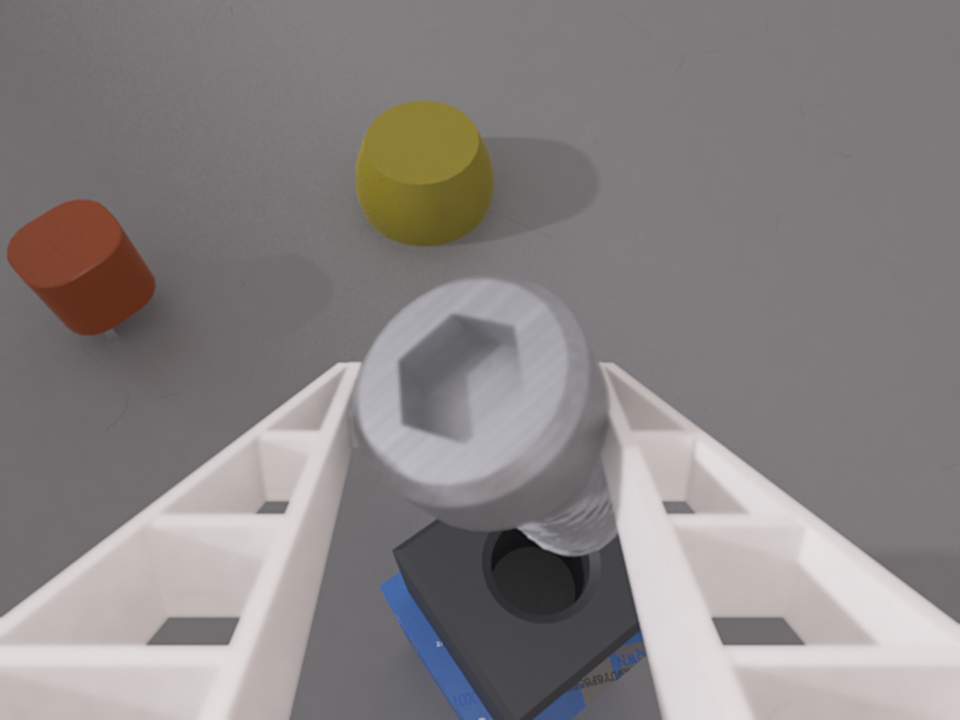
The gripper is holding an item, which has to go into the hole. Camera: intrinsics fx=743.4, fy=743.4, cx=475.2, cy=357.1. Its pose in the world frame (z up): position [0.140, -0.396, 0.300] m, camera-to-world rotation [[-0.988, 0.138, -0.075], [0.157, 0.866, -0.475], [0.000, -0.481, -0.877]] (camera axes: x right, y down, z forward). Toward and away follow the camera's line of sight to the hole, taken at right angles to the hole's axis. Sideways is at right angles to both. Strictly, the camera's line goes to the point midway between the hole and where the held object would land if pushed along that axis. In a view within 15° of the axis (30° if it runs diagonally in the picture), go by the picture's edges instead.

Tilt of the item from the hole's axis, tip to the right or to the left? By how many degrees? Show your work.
Tip at x=575, y=503
50 mm back along its center line: x=474, y=393
If it were straight, that would be at x=623, y=377
The difference has a component of 134.1 px to the left
At about 8.08 px/mm, that's 134.1 / 8.08 = 16.6 mm
Its top leans asin(16.6 / 50) = 19° that way, so its tip points to the right
Answer: right, 19 degrees
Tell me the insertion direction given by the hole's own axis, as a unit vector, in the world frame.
[0.00, 0.00, -1.00]
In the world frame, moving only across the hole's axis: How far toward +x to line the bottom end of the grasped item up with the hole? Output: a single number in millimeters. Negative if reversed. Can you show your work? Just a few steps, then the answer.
Move to the right ≈ -2.5 mm, along [-0.86, 0.51, 0.00]
Move away from the viewer ≈ -4.6 mm, along [-0.51, -0.86, 0.00]
x: -2.5 × -0.86 + -4.6 × -0.51 = 4.5 mm
Answer: 4.5
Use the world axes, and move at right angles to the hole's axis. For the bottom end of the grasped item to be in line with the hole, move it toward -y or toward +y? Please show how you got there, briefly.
Move to the right ≈ -2.5 mm, along [-0.86, 0.51, 0.00]
Move away from the viewer ≈ -4.6 mm, along [-0.51, -0.86, 0.00]
y: -2.5 × 0.51 + -4.6 × -0.86 = 2.7 mm
Answer: +y
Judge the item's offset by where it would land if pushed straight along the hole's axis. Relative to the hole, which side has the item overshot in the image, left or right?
Right
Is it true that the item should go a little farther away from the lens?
No
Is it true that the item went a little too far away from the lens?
Yes
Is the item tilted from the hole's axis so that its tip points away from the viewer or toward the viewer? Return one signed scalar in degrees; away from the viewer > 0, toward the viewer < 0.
9
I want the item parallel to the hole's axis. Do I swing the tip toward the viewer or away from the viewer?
toward
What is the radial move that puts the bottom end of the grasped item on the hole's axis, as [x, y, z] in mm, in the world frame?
[4.5, 2.7, 0.0]
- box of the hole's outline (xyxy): [491, 512, 591, 613]
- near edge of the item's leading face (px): x=560, y=551
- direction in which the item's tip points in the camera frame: [0.36, 0.44, 0.82]
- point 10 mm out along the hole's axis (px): x=545, y=549
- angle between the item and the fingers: 57 degrees
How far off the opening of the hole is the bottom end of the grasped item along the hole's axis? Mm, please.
Unclear when looking along the axis: about 16 to 34 mm. A side view would help.
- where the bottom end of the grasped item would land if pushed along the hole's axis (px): x=559, y=545
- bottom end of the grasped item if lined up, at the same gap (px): x=553, y=521
